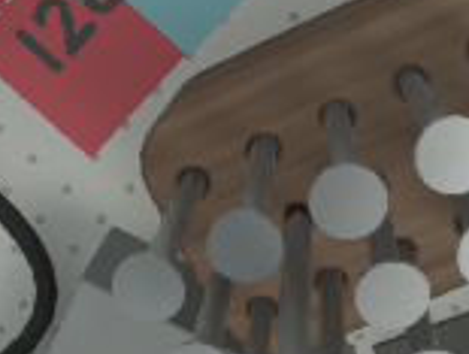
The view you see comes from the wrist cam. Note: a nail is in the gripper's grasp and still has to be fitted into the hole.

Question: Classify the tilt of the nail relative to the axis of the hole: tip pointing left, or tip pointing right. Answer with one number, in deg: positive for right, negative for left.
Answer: 0

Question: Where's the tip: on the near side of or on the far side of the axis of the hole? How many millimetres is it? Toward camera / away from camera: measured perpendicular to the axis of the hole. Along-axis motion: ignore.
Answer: 1 mm to the near side
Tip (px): (298, 212)
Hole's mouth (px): (298, 218)
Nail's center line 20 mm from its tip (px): (296, 258)
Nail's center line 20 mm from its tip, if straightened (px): (296, 258)
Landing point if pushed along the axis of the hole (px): (298, 212)
